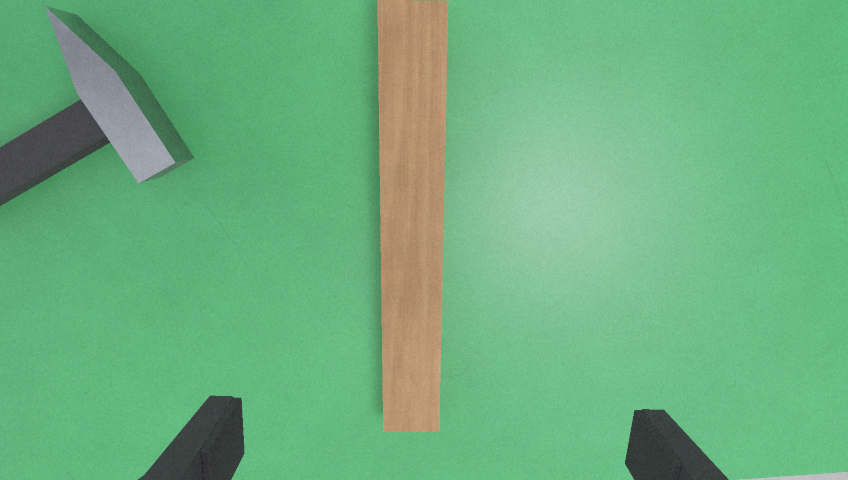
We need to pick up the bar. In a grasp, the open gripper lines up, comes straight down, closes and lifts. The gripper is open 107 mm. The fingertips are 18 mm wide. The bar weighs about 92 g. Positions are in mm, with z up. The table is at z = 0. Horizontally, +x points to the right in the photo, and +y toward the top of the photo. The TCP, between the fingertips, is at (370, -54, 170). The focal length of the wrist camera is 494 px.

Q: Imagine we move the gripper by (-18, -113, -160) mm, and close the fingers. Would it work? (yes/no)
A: yes

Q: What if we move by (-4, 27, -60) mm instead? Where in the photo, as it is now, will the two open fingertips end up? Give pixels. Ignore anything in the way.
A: (278, 262) and (560, 273)
